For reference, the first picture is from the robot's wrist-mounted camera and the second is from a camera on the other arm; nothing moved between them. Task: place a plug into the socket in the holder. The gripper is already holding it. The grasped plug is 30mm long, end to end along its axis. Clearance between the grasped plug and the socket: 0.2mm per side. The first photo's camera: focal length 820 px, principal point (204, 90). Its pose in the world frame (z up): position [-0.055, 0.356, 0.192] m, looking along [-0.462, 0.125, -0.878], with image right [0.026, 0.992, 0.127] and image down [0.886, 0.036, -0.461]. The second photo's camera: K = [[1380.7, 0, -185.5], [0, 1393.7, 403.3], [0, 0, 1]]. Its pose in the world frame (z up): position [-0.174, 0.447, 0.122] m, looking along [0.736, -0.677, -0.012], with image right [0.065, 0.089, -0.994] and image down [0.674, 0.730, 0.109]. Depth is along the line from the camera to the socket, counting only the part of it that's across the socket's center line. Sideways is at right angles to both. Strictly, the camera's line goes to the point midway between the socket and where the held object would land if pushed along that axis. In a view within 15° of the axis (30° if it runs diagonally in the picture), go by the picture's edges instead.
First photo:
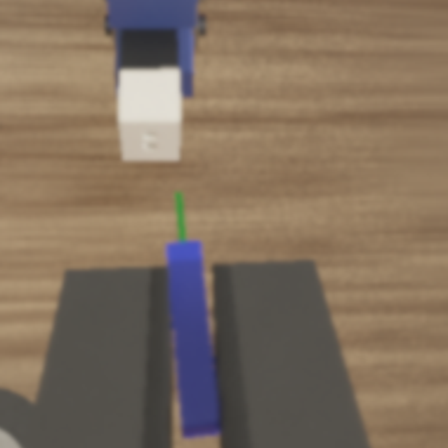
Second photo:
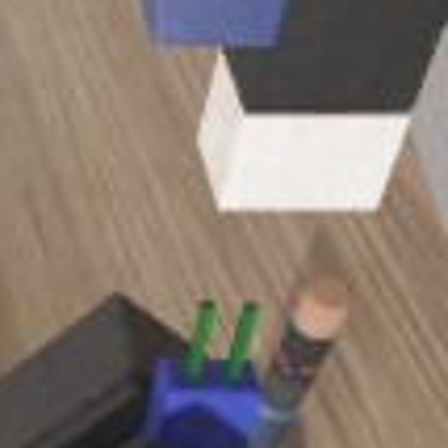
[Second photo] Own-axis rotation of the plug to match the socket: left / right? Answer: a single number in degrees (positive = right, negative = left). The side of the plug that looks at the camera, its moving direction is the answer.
2
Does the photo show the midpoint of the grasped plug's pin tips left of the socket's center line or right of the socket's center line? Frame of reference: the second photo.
left
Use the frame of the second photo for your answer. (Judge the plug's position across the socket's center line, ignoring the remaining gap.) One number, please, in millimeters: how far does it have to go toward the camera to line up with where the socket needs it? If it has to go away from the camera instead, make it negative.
-4.7 mm
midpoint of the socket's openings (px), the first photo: (150, 141)
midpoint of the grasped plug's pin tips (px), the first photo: (178, 199)
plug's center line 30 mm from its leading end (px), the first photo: (200, 432)
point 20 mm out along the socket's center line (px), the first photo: (150, 274)
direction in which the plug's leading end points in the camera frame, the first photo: [-0.10, -0.85, 0.52]
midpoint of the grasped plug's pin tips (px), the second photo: (230, 305)
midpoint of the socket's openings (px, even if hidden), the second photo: (284, 173)
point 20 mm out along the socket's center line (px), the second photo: (228, 354)
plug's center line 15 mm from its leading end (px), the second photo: (194, 435)
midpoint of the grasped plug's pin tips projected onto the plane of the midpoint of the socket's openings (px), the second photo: (259, 205)
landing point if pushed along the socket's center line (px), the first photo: (177, 132)
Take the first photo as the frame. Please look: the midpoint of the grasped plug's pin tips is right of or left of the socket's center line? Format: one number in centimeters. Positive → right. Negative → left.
0.39
